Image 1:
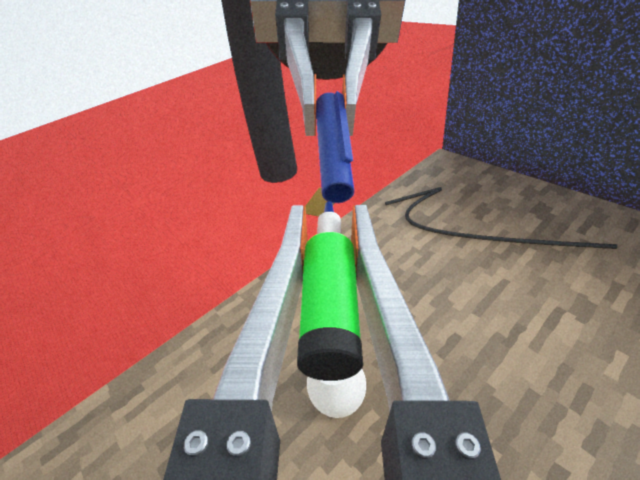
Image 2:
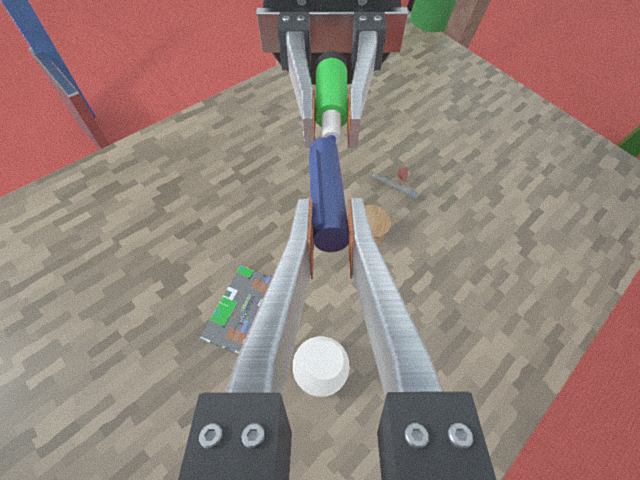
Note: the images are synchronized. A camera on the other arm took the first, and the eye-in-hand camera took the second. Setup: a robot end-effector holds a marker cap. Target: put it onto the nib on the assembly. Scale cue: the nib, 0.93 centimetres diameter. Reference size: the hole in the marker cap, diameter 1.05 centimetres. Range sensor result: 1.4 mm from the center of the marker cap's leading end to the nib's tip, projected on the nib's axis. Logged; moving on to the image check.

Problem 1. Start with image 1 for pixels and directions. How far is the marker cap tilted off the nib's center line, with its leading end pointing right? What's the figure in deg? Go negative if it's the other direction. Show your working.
Leading end at (338, 193)
50 mm back along its center line: (329, 111)
If it were straight, that would be at (335, 130)
The difference has a component of 6.2 px left
At about 2.13 px/mm, that's 6.2 / 2.13 = 2.9 mm
Its tail end leans asin(2.9 / 50) = 3° that way, so its leading end points right
=> 3

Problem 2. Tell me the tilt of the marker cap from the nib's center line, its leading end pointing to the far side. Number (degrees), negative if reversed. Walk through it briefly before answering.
Leading end at (338, 193)
50 mm back along its center line: (329, 111)
If it were straight, that would be at (335, 130)
The difference has a component of 21.0 px to the near side
At about 2.01 px/mm, that's 21.0 / 2.01 = 10.4 mm
Its tail end leans asin(10.4 / 50) = 12° that way, so its leading end points to the far side
=> 12

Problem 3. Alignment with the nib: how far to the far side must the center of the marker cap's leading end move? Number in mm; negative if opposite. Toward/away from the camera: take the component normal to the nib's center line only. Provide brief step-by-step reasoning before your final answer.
Image 1: leading end at (338, 193), nib at (329, 204)
Image 2: leading end at (323, 149), nib at (331, 153)
Let g be the gap along the axis, d the offset away from image 1's camera, and s the offset to the right in image 1
s ≈ 3.6 mm
In image 1 it looks 4.0 mm out along the axis: 0.62 g - 0.78 d + 0.02 s = 4.0
In image 2 it looks -1.9 mm out along the axis: 0.71 g + 0.7 d - 0.03 s = -1.9
Solving: g = 1.4 mm, d = -3.9 mm
=> 3.9

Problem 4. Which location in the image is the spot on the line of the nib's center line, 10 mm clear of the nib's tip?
(328, 188)

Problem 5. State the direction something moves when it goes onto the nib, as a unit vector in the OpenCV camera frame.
[-0.01, 0.70, -0.72]

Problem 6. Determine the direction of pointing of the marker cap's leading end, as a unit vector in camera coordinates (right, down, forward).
[0.05, 0.83, -0.56]

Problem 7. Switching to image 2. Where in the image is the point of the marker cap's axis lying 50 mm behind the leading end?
(330, 230)

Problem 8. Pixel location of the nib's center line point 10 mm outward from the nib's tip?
(331, 170)

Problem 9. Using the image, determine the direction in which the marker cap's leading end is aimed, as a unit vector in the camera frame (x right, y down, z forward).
[-0.04, -0.73, 0.68]

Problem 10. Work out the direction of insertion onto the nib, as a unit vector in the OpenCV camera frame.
[0.02, -0.86, 0.51]

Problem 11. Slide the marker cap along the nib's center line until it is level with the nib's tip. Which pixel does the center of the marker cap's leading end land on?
(323, 147)

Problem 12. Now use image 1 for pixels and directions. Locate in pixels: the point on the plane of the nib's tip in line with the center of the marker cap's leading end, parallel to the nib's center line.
(338, 195)
